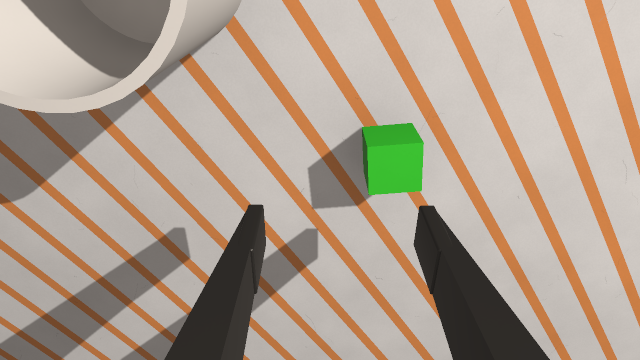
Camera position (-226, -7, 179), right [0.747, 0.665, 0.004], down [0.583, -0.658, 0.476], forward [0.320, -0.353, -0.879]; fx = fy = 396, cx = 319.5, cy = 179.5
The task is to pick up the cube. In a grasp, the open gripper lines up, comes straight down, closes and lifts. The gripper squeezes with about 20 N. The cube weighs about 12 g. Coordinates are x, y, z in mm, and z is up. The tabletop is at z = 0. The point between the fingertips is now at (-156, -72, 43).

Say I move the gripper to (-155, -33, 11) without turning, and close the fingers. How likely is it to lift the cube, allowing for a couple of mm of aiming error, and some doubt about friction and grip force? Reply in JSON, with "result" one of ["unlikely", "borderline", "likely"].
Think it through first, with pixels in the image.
Open fingertips: (327, 133) and (466, 134)
Their height above the table: 11 mm
Way in: clear.
The fingers overlap it by 13 mm from their tips.
Width at the pads: 23 mm
Once gripped, the pads press on it head-on.
Weight: about 12 g
Center of mass: (390, 158), 9 mm horizontally from the middle of where it's gripped
The pads can hold that.
Answer: {"result": "likely"}

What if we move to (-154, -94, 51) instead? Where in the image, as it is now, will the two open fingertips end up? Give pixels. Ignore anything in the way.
(234, 270) and (384, 271)

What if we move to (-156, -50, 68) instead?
(294, 229) and (478, 230)

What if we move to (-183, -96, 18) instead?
(194, 194) and (327, 195)
